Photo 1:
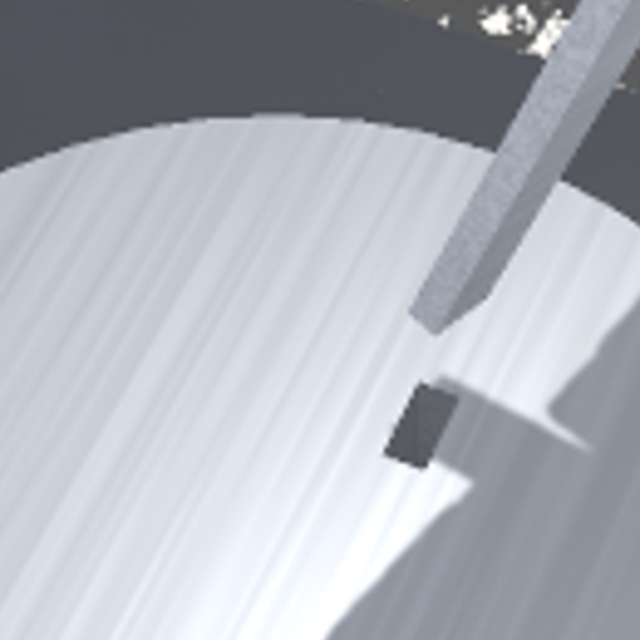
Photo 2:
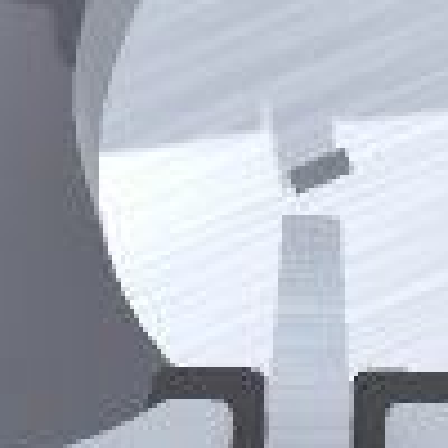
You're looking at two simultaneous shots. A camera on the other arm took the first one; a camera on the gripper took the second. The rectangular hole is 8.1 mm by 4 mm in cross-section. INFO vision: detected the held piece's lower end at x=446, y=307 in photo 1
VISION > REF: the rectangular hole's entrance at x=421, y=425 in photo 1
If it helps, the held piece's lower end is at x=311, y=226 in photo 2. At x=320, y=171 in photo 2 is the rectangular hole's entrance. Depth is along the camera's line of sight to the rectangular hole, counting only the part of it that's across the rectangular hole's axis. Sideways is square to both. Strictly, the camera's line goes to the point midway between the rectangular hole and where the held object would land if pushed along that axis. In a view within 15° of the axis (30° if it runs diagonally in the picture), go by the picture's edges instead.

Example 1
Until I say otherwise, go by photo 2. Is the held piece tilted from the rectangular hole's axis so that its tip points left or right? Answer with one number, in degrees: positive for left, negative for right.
-8.9

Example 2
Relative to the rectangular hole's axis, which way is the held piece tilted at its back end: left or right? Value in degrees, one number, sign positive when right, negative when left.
-8.9

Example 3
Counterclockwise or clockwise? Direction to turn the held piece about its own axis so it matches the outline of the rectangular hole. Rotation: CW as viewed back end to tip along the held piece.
Counterclockwise

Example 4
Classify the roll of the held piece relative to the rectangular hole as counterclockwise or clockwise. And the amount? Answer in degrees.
Clockwise, 19.1°

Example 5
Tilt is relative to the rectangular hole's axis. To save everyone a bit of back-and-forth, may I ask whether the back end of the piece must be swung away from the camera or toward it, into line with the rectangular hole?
Away

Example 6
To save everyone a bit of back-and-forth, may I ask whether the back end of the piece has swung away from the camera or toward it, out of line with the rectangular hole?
Toward
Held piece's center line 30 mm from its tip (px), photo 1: x=598, y=44
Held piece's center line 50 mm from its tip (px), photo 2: x=309, y=404
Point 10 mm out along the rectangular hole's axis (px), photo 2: x=343, y=207
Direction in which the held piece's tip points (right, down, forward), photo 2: [0.00, -0.29, 0.96]
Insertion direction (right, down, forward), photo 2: [-0.28, -0.46, 0.84]
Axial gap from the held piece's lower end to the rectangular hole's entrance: 11.5 mm
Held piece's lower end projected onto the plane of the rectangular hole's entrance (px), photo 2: x=287, y=183
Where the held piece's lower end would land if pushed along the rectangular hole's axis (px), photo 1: x=443, y=384

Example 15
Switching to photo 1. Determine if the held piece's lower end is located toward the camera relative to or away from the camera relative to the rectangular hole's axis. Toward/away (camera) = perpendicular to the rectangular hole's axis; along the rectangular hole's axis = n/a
Away

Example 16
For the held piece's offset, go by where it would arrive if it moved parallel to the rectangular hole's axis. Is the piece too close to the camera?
No.
